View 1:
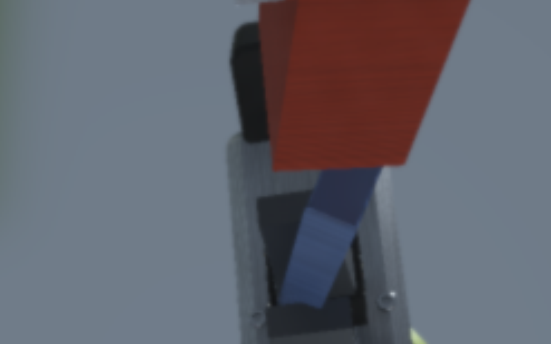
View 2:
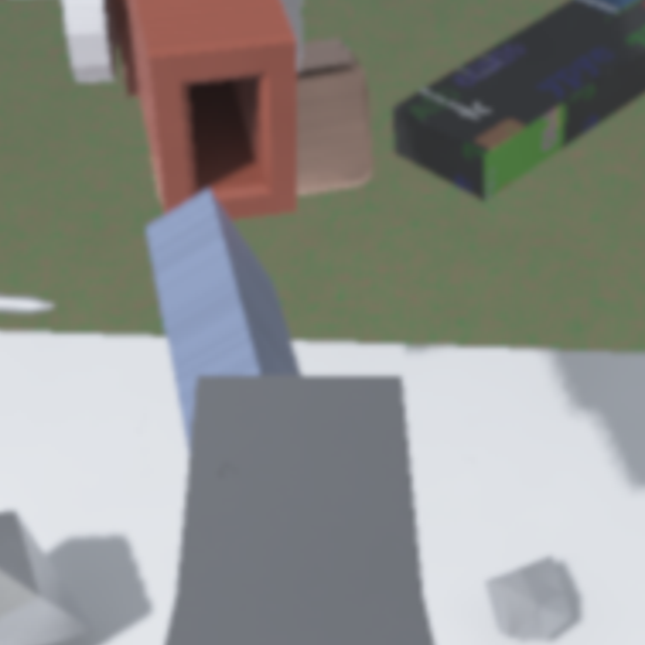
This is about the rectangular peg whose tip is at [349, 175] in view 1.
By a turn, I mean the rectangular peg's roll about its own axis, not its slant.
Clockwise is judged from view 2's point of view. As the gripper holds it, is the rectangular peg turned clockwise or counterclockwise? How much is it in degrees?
Counterclockwise, 27°
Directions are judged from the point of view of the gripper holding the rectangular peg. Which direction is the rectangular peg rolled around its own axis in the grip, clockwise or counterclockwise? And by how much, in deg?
Counterclockwise, 27°
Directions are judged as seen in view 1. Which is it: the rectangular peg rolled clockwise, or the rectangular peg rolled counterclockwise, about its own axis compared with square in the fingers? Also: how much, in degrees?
Clockwise, 27°
